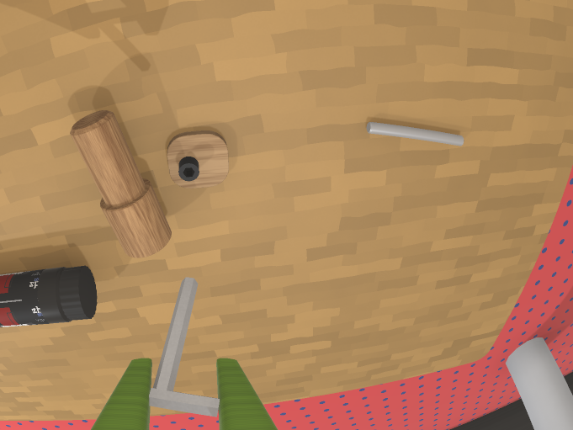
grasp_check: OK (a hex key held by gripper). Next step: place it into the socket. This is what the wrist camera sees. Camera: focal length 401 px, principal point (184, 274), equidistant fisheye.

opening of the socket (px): (188, 172)
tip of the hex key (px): (190, 282)
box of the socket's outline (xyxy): [183, 167, 194, 177]
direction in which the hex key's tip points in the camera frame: [0.18, -0.69, 0.70]
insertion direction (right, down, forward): [0.00, -0.69, 0.72]
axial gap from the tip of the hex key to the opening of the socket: 76.8 mm
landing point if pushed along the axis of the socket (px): (188, 165)
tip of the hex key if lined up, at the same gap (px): (191, 290)
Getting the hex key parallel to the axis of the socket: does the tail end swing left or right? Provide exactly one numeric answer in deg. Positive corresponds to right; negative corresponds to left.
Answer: 10.7
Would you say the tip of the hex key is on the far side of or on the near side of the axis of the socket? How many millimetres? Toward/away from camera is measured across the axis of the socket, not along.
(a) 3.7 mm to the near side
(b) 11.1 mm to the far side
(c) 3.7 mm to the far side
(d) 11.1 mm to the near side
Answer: a
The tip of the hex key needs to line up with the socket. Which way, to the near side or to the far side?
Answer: far side
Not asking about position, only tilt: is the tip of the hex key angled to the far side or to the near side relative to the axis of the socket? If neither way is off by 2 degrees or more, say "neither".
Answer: neither
